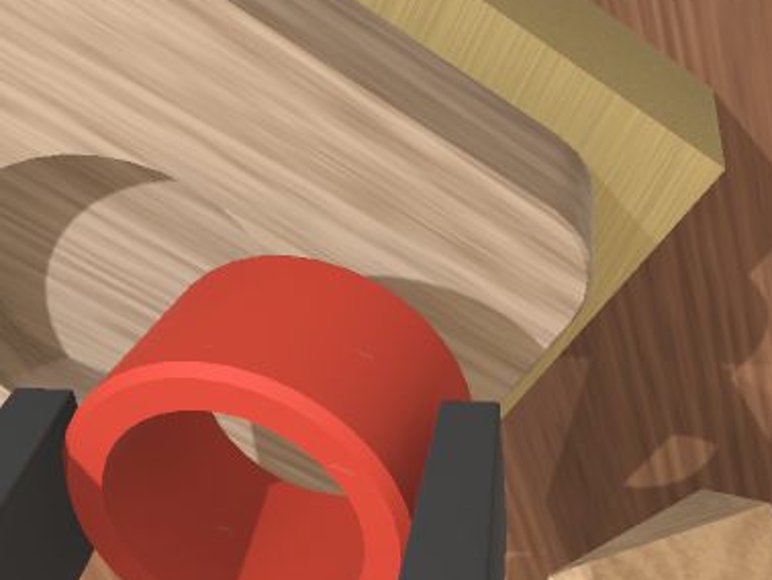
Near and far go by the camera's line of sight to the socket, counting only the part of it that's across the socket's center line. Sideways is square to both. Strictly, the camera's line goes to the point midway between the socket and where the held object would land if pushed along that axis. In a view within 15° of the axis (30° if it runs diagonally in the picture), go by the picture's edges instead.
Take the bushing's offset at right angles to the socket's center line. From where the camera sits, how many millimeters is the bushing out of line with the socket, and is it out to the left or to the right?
22.0 mm, to the right

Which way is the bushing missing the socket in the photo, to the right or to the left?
It's missing it to the right.

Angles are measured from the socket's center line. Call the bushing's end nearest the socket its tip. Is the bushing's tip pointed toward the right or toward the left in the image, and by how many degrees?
Toward the right, 12°

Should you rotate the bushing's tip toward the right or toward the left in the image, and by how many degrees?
Toward the left, 12°
